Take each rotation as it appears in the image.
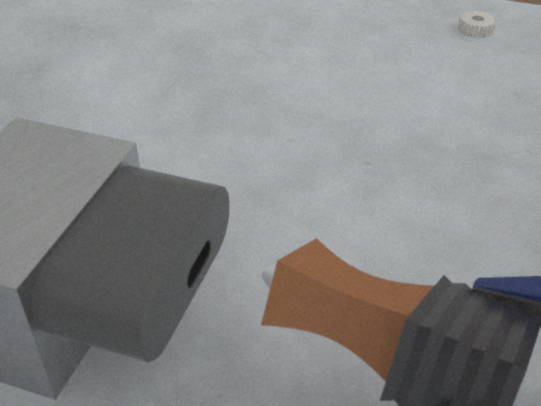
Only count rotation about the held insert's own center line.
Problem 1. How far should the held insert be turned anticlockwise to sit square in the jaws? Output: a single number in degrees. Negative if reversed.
+26
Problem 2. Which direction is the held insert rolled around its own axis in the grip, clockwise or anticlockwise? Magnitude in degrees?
26 degrees clockwise
